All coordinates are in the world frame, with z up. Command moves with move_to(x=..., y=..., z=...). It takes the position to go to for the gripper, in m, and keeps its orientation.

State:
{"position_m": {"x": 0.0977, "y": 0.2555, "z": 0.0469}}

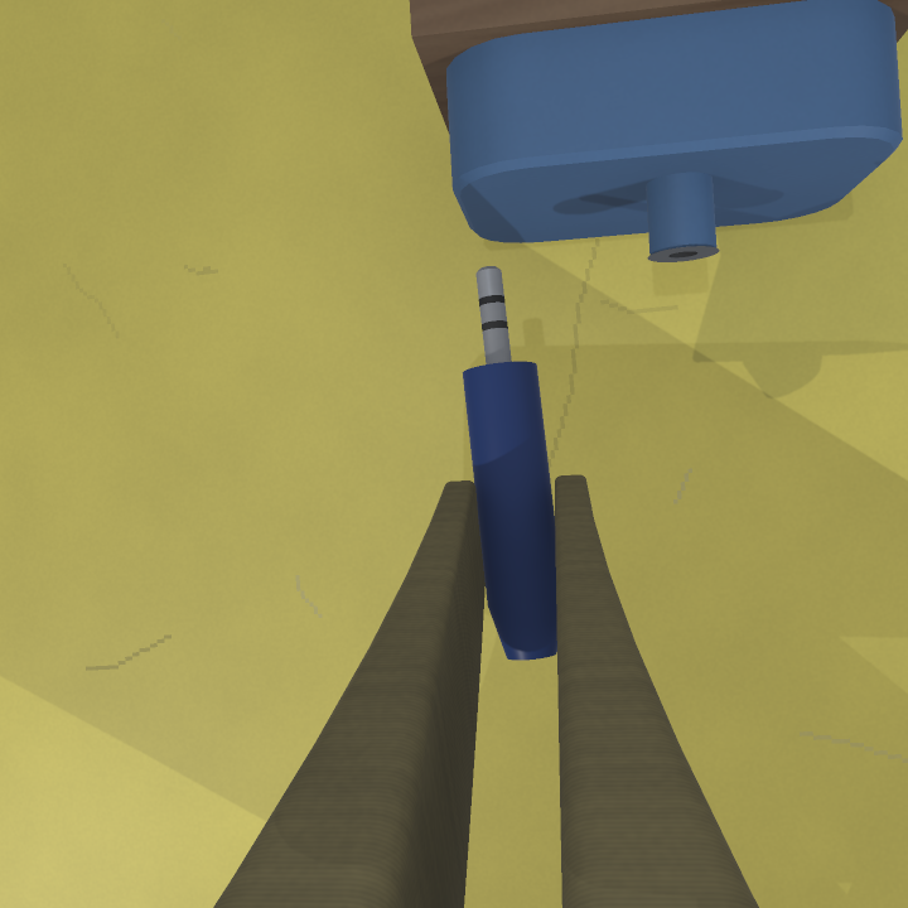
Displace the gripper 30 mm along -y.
move_to(x=0.0977, y=0.2255, z=0.0469)
